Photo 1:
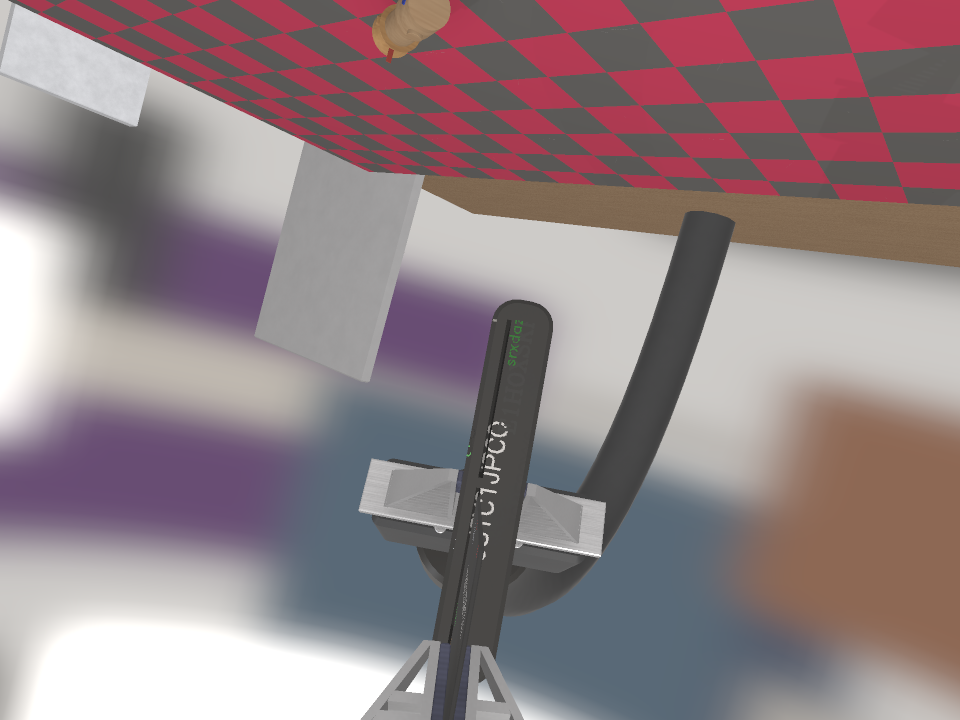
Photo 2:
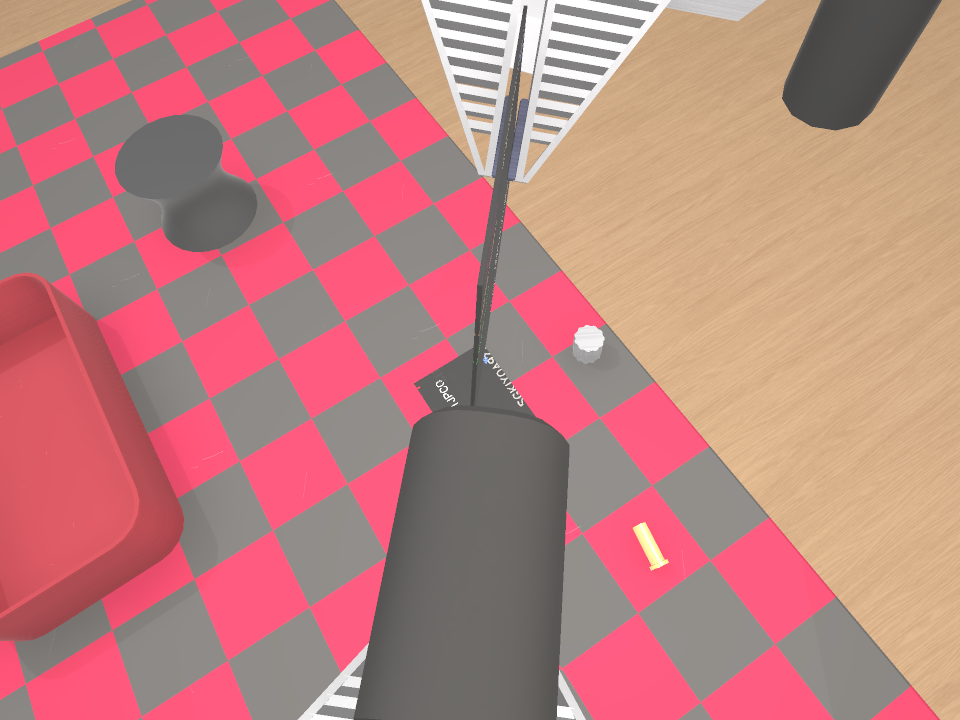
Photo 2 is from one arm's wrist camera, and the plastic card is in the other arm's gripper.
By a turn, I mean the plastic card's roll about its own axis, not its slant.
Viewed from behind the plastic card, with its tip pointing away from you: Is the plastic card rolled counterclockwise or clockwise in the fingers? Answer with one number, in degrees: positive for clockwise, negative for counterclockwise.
+4
